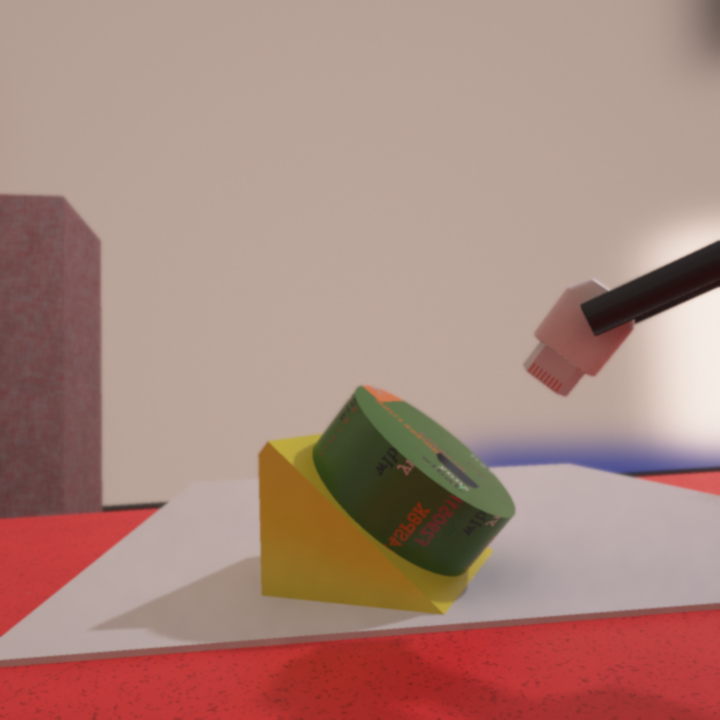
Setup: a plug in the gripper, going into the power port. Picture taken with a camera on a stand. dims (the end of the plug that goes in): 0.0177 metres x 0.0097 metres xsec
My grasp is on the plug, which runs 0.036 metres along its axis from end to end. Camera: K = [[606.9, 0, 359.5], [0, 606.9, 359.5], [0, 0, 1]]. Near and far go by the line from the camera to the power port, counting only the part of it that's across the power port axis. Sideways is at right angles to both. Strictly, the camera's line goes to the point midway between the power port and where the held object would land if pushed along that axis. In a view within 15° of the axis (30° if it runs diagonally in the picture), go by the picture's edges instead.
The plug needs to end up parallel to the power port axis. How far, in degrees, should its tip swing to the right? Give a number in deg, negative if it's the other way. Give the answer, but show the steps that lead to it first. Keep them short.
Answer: Tip at [544, 380]
20 mm back along its center line: [581, 333]
If it were straight, that would be at [582, 333]
The difference has a component of 1.6 px to the left
At about 3.15 px/mm, that's 1.6 / 3.15 = 0.5 mm
Its rear end leans asin(0.5 / 20) = 1° that way, so its tip points to the right
Answer: -1
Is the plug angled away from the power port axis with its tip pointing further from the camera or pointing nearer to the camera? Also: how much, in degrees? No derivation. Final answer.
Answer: Further, 11 degrees
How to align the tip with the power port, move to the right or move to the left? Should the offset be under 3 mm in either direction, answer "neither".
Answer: Left
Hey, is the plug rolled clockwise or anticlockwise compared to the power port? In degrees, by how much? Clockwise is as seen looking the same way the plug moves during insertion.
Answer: Anticlockwise, 1 degree
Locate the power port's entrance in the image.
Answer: [456, 470]
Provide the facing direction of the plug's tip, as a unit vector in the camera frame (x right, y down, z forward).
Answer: [-0.49, 0.79, 0.37]
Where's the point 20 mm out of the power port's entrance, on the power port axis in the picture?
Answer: [491, 427]
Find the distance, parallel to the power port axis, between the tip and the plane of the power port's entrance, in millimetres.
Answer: 43.8 mm
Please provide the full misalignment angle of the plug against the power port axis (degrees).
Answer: 11 degrees
